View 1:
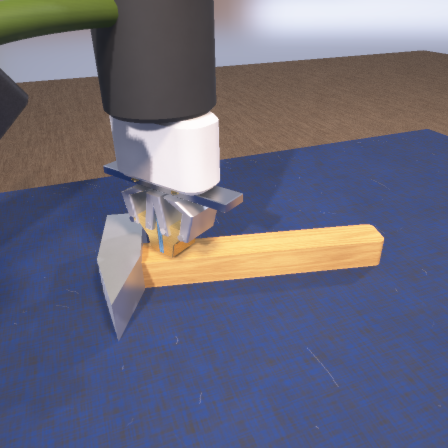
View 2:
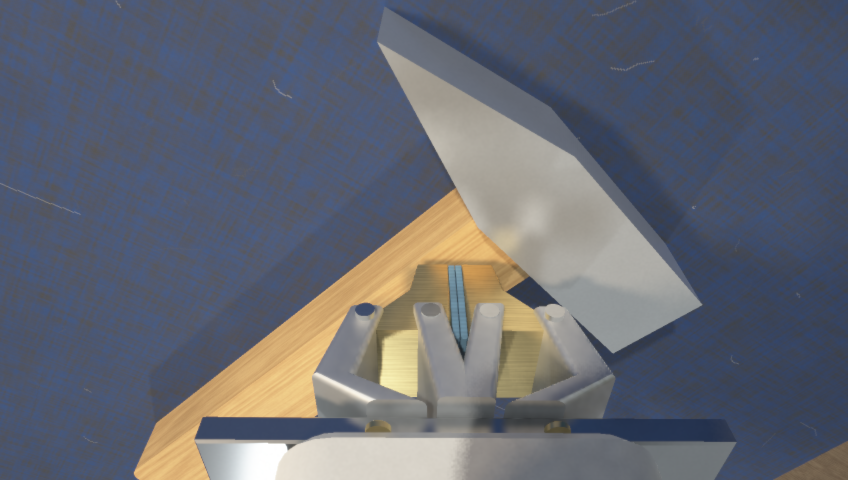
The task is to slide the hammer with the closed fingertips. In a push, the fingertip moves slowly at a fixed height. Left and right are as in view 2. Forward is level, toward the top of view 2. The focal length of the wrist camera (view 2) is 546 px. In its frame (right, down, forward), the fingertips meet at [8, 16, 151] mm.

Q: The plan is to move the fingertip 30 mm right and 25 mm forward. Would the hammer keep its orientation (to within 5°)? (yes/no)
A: yes
